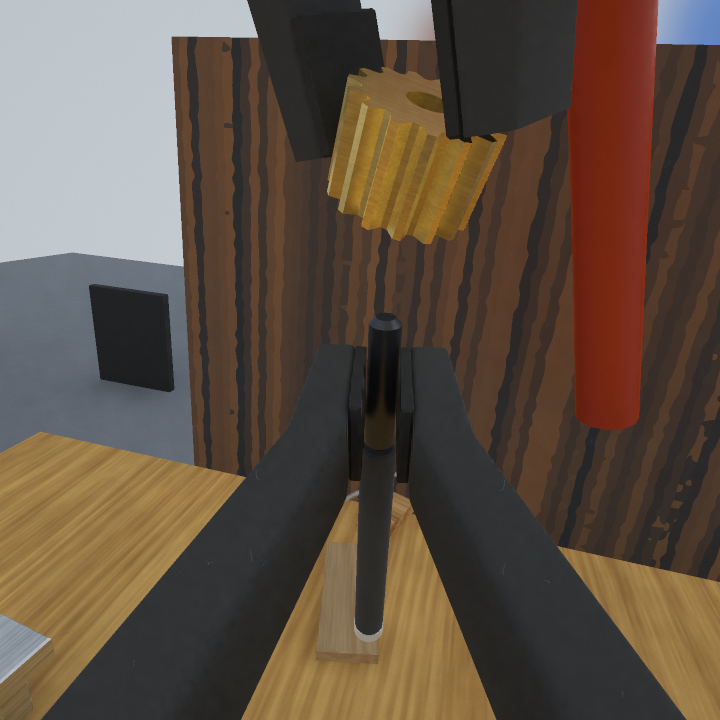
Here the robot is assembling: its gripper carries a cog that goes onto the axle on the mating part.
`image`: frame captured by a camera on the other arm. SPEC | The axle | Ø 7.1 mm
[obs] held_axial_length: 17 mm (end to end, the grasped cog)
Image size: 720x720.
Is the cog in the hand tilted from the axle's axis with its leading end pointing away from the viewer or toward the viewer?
Away
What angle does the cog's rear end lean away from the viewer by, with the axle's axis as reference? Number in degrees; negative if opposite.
-17
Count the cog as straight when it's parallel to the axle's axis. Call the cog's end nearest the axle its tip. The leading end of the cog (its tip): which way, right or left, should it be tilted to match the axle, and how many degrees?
Right, 13°
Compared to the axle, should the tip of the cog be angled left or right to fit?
Right.
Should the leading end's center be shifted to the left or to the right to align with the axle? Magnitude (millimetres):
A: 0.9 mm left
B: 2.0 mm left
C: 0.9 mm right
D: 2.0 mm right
A
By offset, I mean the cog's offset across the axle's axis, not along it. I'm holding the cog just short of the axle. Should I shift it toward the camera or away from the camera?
I should shift it away from the camera.
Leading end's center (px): [397, 200]
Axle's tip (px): [385, 316]
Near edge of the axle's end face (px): [385, 321]
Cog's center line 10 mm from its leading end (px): [415, 146]
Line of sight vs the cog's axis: 63 deg
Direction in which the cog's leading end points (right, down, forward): [-0.23, 0.66, 0.72]
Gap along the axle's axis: 23.6 mm
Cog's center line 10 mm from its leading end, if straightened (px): [401, 139]
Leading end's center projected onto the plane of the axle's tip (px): [390, 318]
